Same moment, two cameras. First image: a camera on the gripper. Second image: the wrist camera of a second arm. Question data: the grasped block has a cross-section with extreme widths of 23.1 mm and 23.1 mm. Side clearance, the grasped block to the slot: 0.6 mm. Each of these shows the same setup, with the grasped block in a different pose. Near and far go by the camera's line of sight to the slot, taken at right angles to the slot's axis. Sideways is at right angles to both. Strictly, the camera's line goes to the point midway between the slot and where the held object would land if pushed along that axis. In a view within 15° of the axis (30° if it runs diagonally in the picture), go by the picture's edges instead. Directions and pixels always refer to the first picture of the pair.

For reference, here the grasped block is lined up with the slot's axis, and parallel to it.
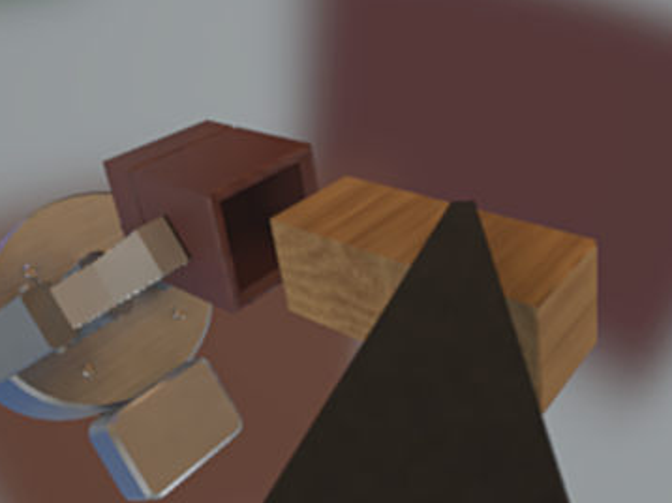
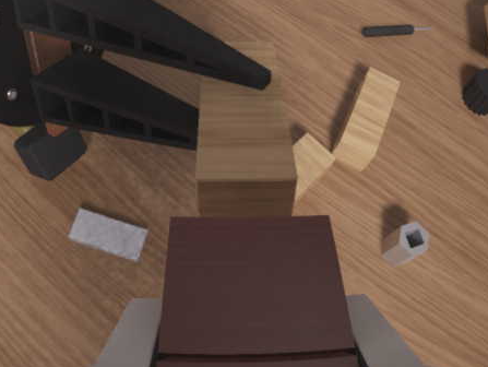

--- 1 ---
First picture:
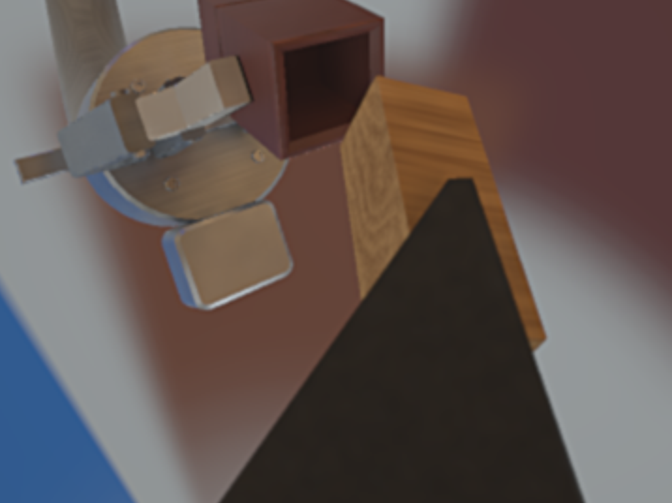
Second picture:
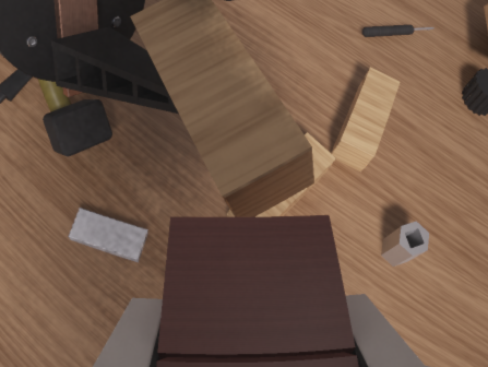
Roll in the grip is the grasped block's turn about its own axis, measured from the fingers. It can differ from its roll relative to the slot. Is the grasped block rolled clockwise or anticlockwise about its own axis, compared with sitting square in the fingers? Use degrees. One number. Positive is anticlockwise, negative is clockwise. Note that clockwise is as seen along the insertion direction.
-27

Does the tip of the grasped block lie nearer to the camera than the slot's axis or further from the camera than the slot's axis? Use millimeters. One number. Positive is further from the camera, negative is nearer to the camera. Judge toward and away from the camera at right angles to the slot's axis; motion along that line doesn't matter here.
7
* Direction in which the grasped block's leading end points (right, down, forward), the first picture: [-0.21, -0.69, 0.69]
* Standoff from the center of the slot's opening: 19 mm

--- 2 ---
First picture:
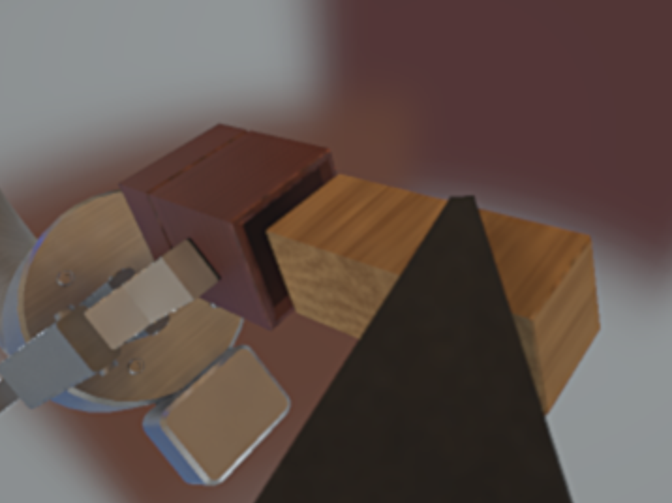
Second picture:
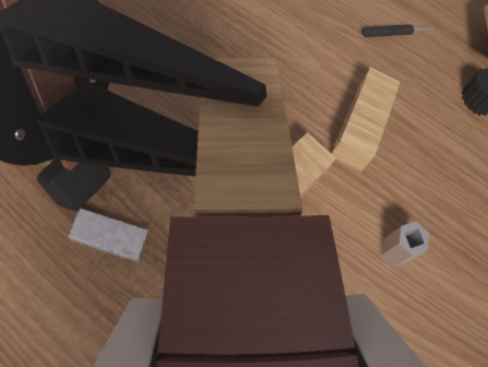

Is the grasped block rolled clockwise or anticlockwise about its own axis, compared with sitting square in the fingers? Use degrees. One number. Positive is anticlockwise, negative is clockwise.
8

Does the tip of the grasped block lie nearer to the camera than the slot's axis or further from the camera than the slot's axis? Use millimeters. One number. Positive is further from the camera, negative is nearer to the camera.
0
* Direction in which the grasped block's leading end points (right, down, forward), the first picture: [-0.82, -0.14, 0.56]
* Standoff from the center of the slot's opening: 5 mm

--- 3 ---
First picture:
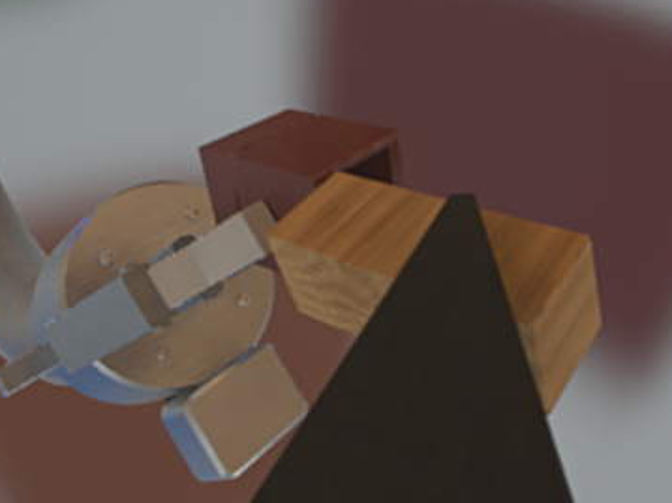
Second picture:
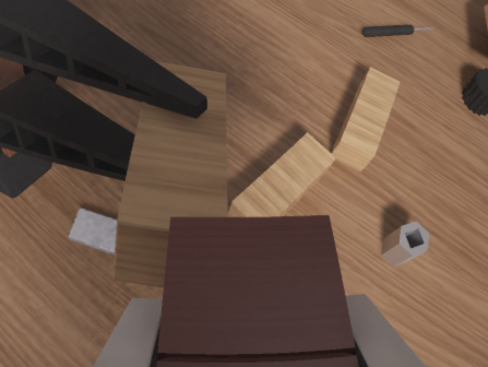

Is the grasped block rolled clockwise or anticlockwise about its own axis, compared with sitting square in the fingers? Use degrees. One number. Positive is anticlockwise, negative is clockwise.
12

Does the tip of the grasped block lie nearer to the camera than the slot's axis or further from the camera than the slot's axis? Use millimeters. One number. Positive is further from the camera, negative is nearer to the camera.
-15
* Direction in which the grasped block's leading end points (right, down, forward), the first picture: [-0.82, -0.15, 0.56]
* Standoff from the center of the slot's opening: 0 mm

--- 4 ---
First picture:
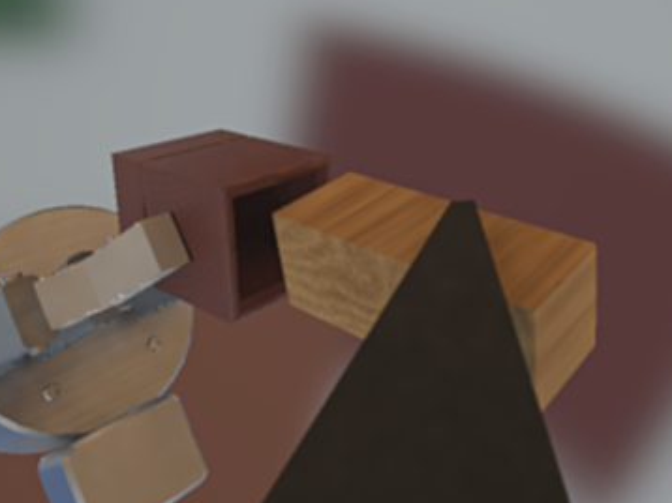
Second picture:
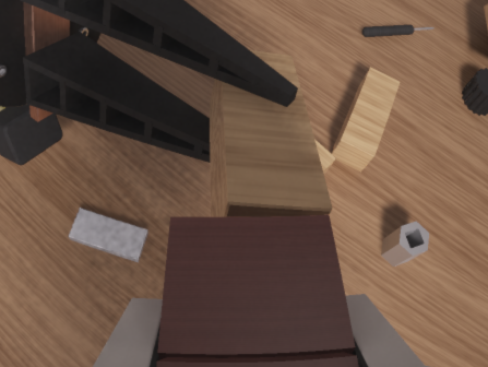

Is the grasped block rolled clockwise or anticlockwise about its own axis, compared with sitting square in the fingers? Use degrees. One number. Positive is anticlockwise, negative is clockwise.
0

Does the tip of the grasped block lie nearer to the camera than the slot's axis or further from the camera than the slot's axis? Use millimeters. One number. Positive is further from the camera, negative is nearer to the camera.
5
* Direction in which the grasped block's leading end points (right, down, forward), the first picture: [-0.80, -0.17, 0.57]
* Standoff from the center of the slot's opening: 6 mm
